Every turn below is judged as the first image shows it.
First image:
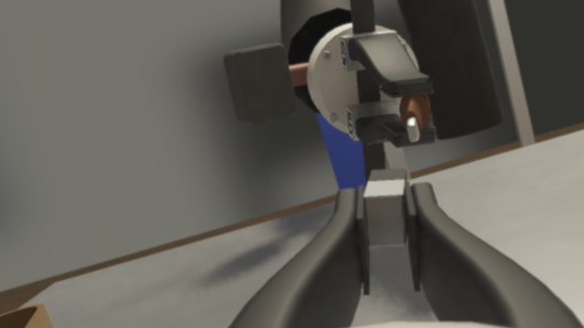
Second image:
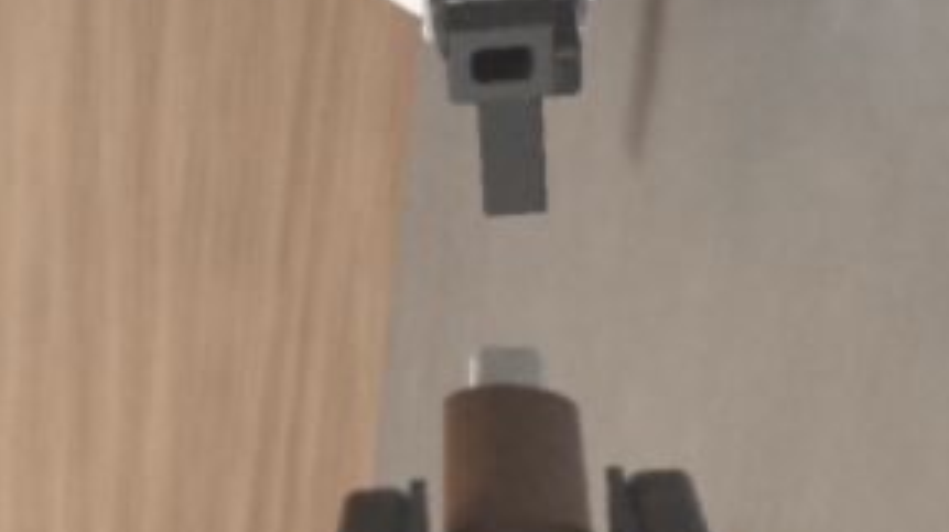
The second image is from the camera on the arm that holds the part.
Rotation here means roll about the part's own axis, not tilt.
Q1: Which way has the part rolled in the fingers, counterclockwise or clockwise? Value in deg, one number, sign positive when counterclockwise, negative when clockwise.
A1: 9
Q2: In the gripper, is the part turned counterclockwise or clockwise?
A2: counterclockwise
